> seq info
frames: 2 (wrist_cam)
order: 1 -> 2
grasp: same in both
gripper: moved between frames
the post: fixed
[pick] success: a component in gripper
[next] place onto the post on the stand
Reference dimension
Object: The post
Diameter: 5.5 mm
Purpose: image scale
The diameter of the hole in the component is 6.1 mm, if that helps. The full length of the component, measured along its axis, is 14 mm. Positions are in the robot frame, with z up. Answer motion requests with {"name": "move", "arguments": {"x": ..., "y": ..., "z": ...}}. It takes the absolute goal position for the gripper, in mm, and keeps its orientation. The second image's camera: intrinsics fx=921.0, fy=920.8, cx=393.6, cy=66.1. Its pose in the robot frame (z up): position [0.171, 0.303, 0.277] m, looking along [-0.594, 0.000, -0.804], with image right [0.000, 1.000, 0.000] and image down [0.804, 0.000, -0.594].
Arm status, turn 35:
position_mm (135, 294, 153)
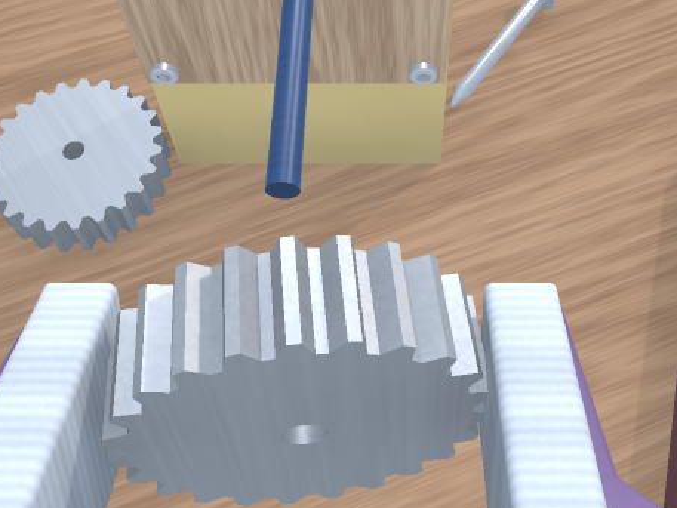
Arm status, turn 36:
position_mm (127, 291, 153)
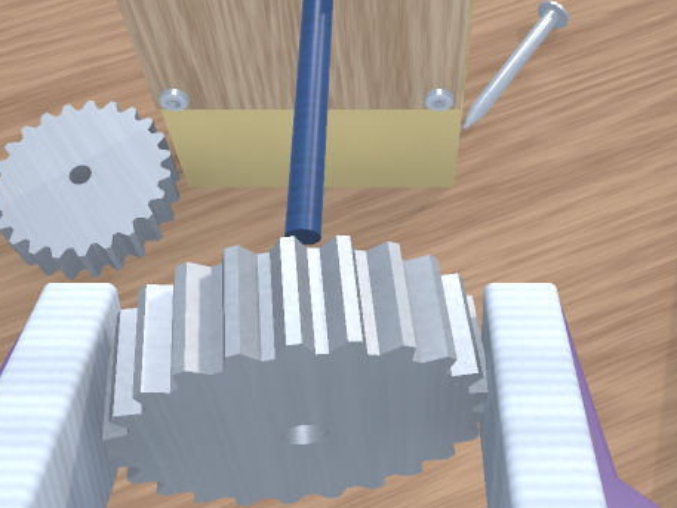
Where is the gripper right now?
(127, 291, 153)
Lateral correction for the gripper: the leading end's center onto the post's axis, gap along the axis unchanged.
{"name": "move", "arguments": {"x": 127, "y": 291, "z": 152}}
